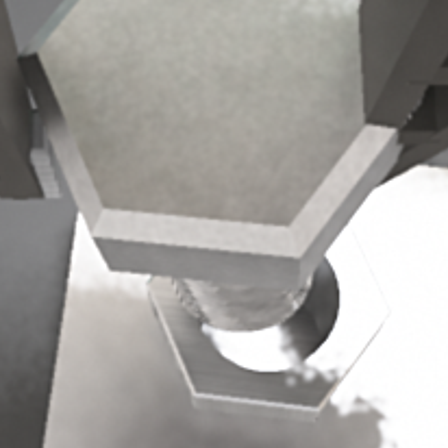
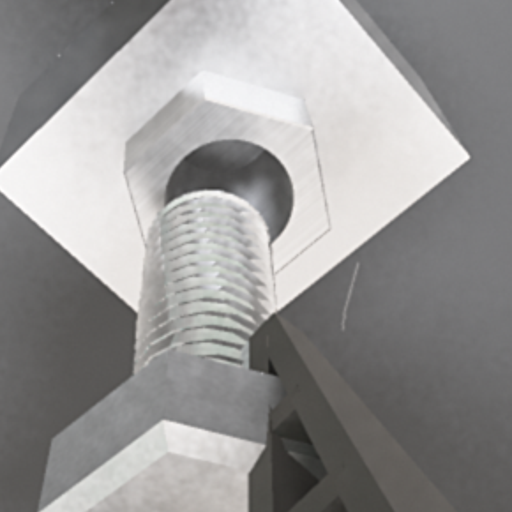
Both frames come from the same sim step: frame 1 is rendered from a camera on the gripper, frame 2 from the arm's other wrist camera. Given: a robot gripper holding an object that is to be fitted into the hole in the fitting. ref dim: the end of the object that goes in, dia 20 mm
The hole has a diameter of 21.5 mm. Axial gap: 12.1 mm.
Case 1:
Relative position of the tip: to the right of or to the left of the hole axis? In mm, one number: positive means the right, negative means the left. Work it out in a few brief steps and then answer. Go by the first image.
Tip at [243, 266], hole at [268, 297]
Gap along the axis ≈ 12.1 mm
Pushed straight in, it lands at [241, 286]
Its miss has a component of 26.6 px to the left
Scale that way ≈ 6.85 px/mm
Offset = 26.6 / 6.85 = 3.9 mm
Answer: -3.9
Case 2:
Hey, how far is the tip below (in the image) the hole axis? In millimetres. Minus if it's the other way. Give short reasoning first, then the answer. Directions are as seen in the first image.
Tip at [243, 266], hole at [268, 297]
Gap along the axis ≈ 12.1 mm
Pushed straight in, it lands at [241, 286]
Its miss has a component of 10.6 px toward the top of the picture
Scale that way ≈ 6.67 px/mm
Offset = 10.6 / 6.67 = 1.6 mm
Answer: -1.6
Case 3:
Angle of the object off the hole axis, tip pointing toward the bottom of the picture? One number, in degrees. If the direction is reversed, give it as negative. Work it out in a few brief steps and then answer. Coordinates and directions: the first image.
Tip at [243, 266]
50 mm back along its center line: [225, 144]
If it were straight, that would be at [252, 145]
The difference has a component of 1.6 px toward the top of the picture
At about 9.41 px/mm, that's 1.6 / 9.41 = 0.2 mm
Its tail end leans asin(0.2 / 50) = 0° that way
Answer: 0
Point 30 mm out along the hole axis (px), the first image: [277, 243]
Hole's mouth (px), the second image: [229, 201]
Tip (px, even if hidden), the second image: [209, 245]
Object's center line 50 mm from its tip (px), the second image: [206, 446]
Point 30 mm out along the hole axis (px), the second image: [239, 288]
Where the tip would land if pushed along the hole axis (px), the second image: [206, 212]
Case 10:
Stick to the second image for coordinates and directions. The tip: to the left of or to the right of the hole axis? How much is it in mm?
Left, 3.9 mm
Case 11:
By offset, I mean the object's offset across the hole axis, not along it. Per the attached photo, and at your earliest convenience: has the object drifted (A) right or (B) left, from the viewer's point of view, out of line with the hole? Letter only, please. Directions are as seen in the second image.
B
